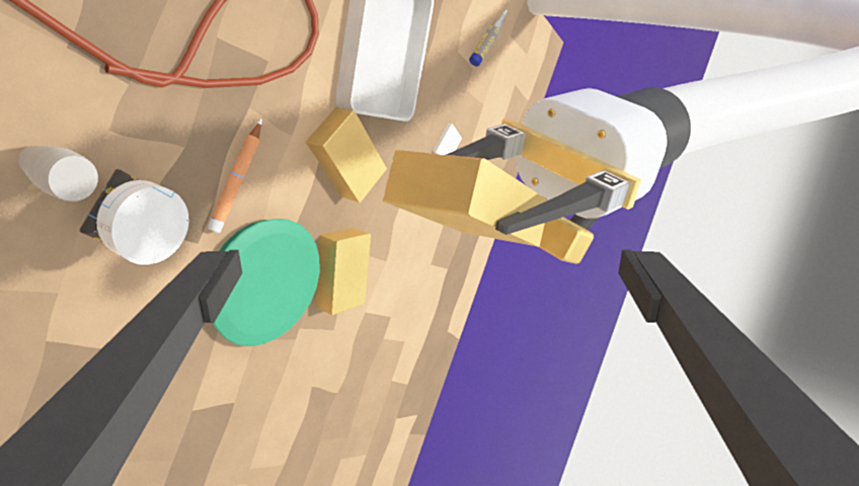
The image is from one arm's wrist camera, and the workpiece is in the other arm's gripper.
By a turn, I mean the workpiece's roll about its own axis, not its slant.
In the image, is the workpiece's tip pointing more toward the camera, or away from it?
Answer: toward
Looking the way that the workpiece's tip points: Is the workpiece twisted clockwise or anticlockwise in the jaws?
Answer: clockwise
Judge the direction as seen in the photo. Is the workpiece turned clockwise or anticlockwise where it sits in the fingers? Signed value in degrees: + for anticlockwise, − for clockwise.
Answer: 19
